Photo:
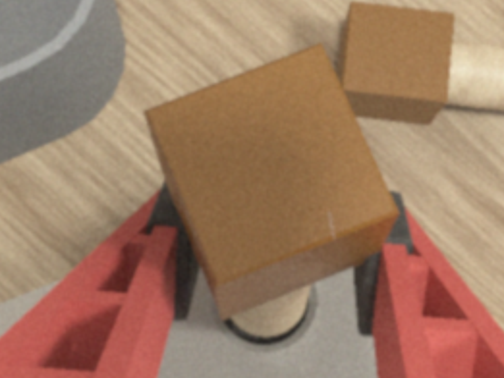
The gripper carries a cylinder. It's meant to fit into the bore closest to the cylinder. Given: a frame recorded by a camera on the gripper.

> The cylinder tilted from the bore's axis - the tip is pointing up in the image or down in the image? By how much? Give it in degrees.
0.0°
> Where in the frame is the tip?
(265, 295)
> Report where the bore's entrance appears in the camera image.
(263, 298)
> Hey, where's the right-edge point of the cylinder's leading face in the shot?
(306, 295)
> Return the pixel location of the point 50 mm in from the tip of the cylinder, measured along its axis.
(267, 241)
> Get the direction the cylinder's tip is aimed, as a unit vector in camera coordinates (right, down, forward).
[0.01, 0.25, 0.97]
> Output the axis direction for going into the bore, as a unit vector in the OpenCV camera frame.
[0.01, 0.25, 0.97]
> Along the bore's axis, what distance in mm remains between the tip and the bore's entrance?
Can't tell exactly from nearly end-on: roughly 0 to 13 mm. A look from the side would settle it.
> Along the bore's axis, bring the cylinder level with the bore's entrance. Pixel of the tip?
(265, 298)
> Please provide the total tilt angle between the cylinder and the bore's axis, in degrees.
0.0°
